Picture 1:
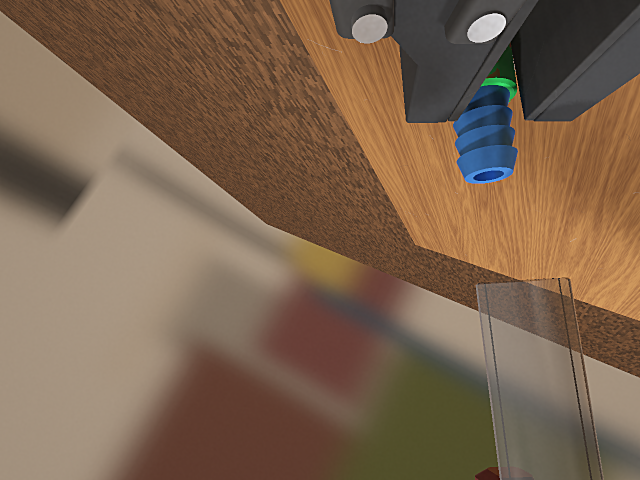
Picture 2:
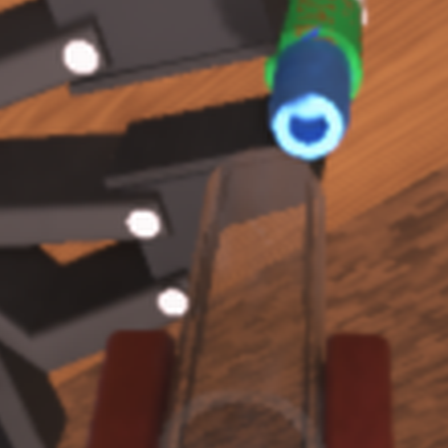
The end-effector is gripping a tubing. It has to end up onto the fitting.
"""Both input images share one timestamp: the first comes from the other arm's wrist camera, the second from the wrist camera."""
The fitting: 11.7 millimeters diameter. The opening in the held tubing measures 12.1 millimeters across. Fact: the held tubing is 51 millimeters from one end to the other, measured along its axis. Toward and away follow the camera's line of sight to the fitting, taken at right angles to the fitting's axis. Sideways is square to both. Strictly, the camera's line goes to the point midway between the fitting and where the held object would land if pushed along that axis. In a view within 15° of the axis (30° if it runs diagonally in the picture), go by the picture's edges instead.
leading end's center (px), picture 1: (520, 280)
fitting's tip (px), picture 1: (488, 175)
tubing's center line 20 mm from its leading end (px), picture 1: (536, 395)
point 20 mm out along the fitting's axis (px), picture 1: (499, 272)
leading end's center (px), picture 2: (265, 203)
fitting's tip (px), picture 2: (308, 126)
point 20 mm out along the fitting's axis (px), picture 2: (301, 197)
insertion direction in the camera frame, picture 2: [0.04, -0.61, 0.79]
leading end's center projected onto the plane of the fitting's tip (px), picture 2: (275, 124)
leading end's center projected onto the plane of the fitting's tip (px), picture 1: (505, 167)
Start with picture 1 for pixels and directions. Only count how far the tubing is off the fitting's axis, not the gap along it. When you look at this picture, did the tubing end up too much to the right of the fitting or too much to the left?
right
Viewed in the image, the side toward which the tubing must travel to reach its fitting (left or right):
Left
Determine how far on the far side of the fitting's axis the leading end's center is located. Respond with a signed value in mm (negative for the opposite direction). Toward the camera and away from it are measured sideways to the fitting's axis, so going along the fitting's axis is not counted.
-3
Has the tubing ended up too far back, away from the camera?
No
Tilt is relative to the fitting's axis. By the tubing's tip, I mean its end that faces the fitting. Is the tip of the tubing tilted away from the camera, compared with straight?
No
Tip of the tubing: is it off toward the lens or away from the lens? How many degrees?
Toward the lens, 3°
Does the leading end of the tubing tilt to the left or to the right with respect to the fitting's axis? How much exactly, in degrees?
left, 1°
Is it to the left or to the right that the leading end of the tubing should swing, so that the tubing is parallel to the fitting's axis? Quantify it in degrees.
right, 1°
